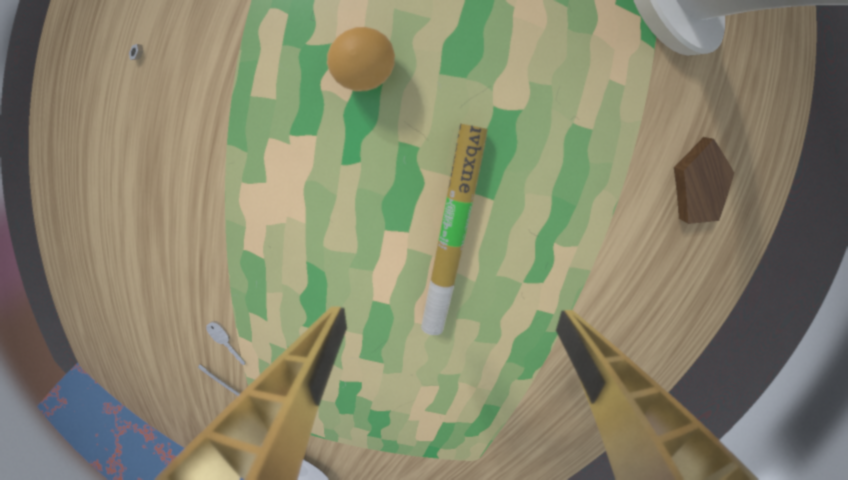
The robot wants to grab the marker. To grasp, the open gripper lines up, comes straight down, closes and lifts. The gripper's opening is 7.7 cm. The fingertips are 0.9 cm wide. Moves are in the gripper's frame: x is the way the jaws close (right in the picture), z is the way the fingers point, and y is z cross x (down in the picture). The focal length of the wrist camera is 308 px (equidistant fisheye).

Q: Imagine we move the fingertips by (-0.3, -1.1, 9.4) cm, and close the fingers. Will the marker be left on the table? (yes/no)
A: no
